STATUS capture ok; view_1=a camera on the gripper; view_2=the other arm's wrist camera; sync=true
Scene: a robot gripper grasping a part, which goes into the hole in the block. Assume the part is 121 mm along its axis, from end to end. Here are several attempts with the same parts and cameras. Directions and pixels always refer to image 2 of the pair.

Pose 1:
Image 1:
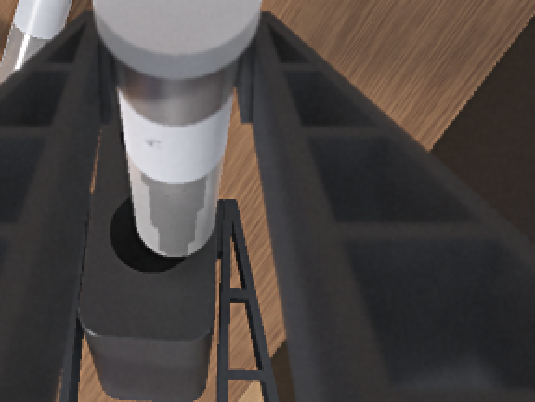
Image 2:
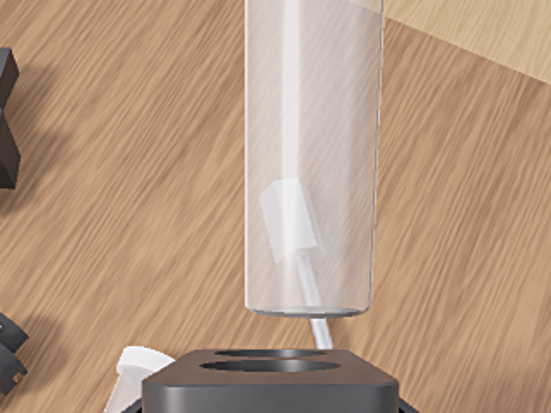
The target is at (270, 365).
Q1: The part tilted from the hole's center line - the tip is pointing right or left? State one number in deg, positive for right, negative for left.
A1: -0.7

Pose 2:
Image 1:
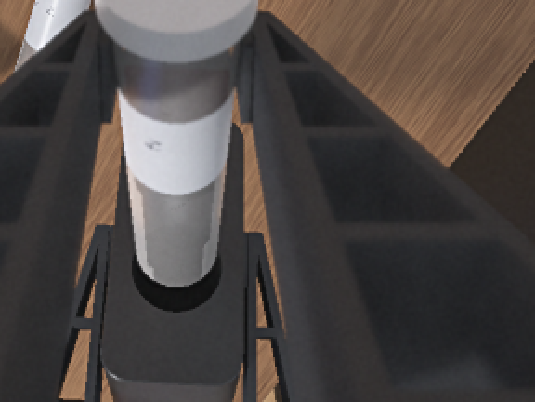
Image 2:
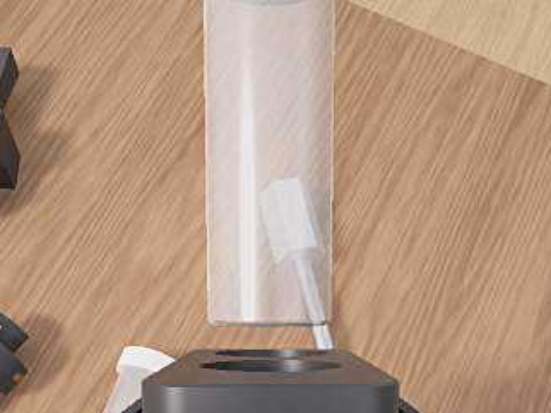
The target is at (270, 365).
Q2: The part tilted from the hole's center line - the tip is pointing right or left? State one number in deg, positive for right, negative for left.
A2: 0.0

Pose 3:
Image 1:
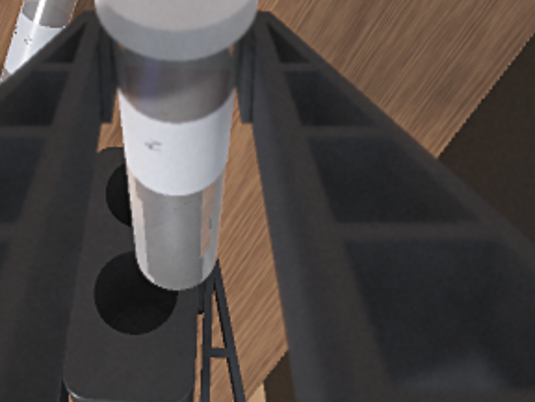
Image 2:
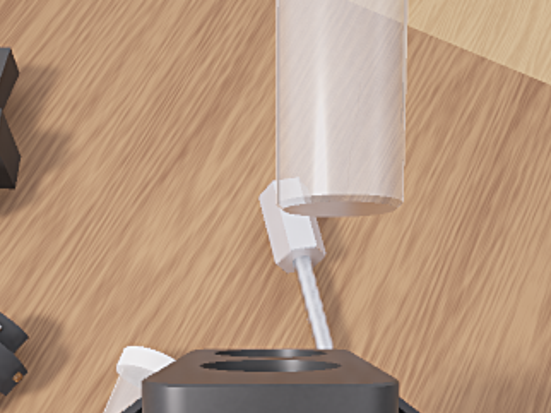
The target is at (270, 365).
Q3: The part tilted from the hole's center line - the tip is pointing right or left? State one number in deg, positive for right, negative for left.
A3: 0.1

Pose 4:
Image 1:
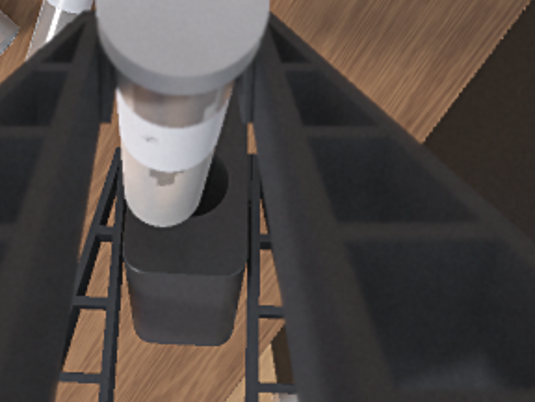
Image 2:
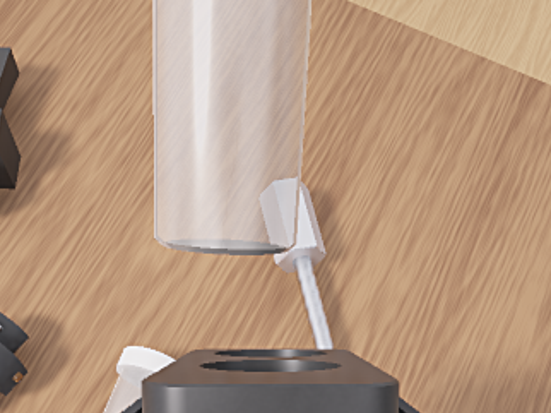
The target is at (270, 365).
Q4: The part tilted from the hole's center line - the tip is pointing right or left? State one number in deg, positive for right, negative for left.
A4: -2.6

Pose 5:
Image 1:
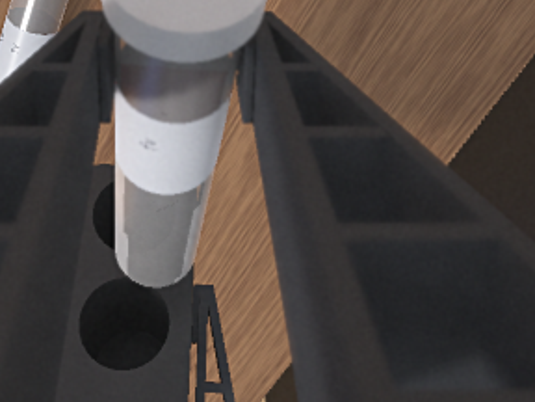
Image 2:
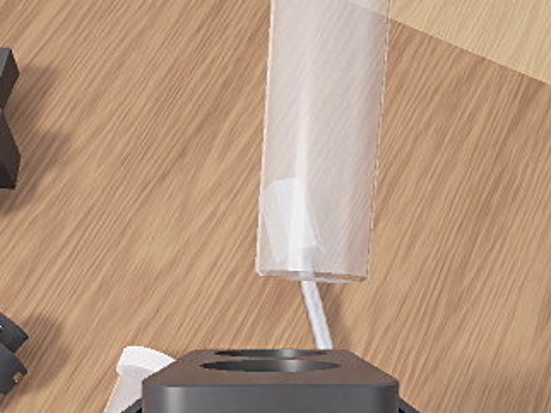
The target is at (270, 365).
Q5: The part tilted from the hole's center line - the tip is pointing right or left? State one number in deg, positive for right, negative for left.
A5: -3.6

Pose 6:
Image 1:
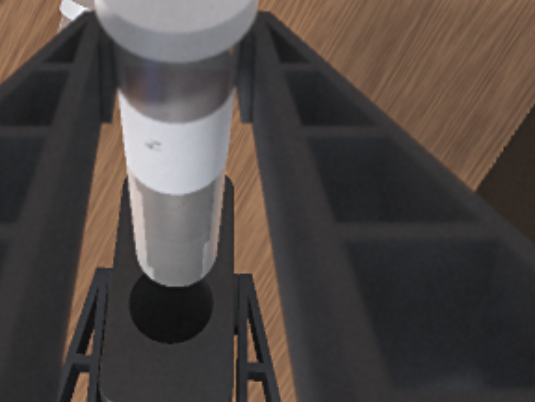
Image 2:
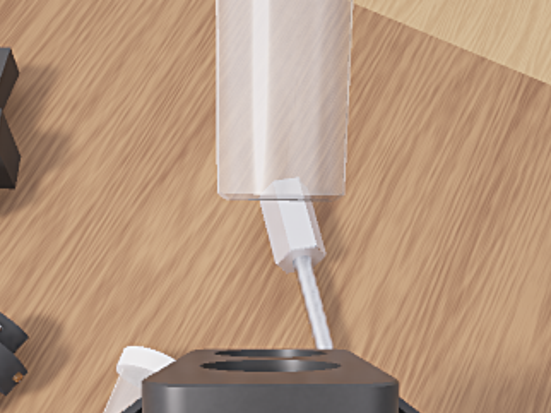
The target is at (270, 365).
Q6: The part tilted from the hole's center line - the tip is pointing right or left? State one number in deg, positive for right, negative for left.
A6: -1.0
